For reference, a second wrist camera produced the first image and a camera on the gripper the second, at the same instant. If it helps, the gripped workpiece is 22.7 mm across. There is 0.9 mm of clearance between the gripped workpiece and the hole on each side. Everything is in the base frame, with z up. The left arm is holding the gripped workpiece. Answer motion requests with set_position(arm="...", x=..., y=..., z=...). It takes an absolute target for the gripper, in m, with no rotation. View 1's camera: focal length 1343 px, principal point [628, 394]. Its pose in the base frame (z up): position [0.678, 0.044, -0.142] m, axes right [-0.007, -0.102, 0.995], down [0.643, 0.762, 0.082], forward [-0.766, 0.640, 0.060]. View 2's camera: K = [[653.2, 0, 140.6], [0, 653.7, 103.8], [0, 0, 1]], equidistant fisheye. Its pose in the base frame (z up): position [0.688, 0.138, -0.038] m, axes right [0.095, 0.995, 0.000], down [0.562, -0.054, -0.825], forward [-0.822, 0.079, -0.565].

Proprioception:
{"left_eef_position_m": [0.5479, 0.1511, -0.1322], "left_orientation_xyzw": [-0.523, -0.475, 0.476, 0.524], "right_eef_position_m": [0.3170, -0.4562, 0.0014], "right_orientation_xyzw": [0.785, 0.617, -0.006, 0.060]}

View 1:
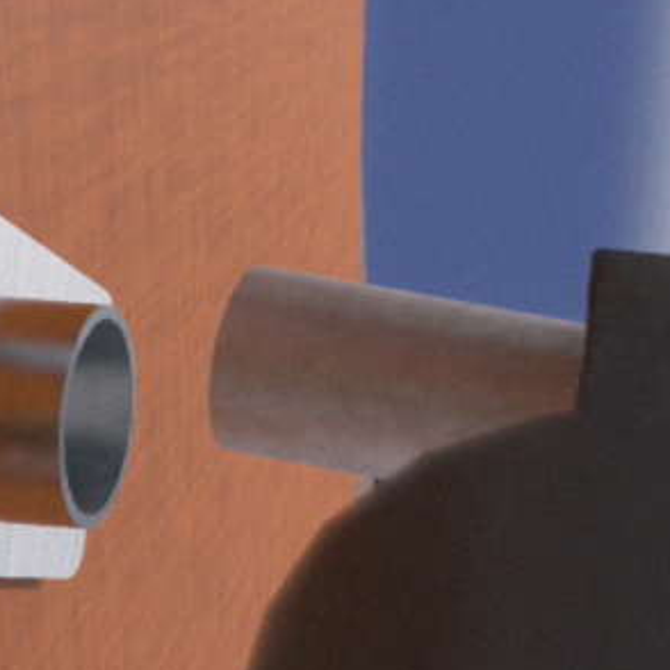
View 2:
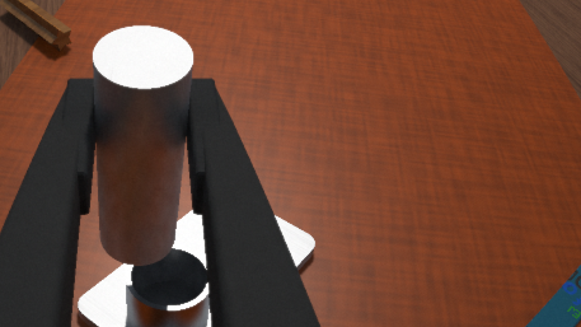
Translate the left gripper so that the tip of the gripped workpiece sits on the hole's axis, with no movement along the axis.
set_position(arm="left", x=0.5499, y=0.1609, z=-0.1322)

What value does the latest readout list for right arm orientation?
[0.785, 0.617, -0.006, 0.060]
